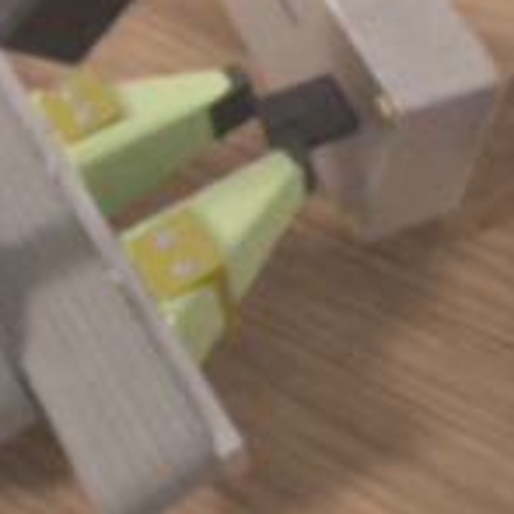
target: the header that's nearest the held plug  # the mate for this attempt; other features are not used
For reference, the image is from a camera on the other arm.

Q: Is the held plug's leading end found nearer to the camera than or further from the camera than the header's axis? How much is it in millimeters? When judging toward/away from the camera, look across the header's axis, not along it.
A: Can't tell exactly from this view: somewhere between 8.0 mm nearer and 3.0 mm further. A closer look or another angle would help.
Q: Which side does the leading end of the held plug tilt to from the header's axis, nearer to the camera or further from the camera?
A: Nearer
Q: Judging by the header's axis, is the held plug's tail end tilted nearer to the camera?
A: No
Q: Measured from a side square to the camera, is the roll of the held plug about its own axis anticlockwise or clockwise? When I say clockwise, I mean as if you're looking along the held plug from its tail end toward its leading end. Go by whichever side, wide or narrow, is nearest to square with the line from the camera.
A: Anticlockwise
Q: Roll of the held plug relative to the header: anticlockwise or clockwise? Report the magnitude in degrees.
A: 0.0°
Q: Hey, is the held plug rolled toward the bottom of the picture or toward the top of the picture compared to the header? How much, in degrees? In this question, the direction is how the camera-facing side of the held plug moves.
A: 0.0°
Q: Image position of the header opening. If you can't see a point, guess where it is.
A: (343, 101)
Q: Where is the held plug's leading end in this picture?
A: (340, 103)
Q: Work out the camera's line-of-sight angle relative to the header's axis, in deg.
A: 68.1
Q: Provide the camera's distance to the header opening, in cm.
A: 29.8 cm
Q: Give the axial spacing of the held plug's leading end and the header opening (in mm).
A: 1.0
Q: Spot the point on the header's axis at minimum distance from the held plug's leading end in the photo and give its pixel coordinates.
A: (340, 102)
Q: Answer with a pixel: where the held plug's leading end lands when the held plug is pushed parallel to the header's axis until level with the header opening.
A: (343, 101)
